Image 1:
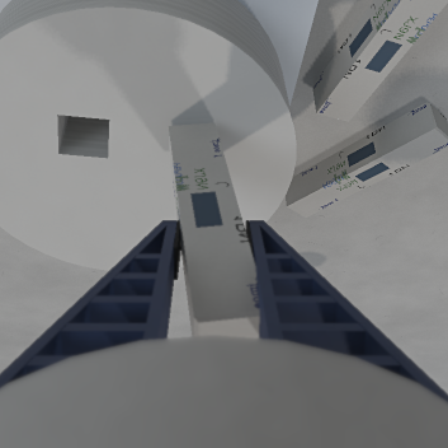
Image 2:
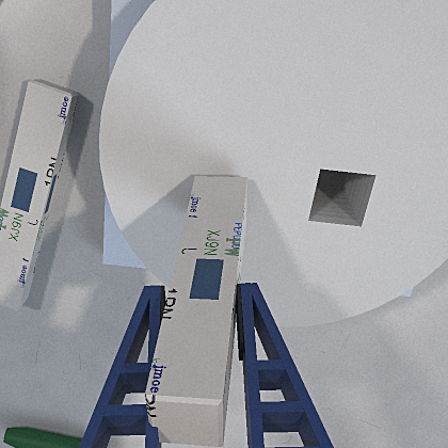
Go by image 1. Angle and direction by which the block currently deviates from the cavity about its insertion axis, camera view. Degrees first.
8° counterclockwise

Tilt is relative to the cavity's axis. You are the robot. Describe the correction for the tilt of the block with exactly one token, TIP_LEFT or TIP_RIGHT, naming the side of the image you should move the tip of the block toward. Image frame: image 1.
TIP_RIGHT

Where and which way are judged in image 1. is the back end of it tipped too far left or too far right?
right

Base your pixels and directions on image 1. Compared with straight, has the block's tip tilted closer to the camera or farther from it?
Farther from the camera.

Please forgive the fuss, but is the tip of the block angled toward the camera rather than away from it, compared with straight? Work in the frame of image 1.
No

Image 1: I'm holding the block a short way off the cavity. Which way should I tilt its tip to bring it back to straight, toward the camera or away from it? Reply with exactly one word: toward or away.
toward

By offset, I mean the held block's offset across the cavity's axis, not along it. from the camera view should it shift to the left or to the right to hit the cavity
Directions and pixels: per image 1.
to the left
